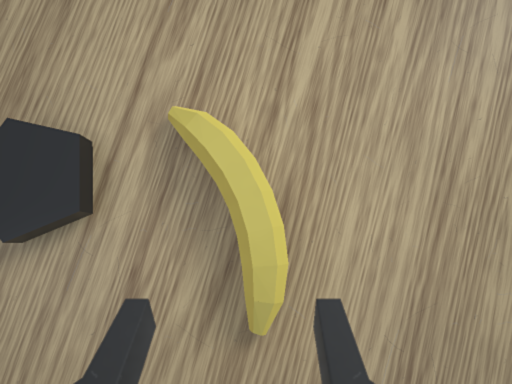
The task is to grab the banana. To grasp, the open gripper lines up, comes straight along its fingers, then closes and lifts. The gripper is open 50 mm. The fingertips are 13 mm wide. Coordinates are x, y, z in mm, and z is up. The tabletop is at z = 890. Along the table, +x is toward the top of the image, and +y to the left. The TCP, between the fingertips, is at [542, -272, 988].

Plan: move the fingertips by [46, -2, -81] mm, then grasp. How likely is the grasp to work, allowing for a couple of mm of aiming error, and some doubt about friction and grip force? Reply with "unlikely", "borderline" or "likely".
borderline

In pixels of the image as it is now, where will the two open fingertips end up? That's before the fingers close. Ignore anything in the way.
[207, 200] and [295, 200]

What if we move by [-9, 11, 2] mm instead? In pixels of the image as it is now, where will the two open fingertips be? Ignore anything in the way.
[114, 346] and [279, 347]

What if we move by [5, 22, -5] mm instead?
[94, 292] and [245, 292]

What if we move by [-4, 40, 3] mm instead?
[16, 327] and [180, 327]

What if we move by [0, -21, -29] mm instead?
[231, 298] and [358, 298]

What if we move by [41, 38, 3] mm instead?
[39, 181] and [193, 179]

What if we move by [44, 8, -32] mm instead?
[163, 189] and [280, 188]

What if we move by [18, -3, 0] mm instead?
[164, 254] and [322, 253]

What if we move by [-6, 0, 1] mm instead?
[151, 332] and [315, 333]
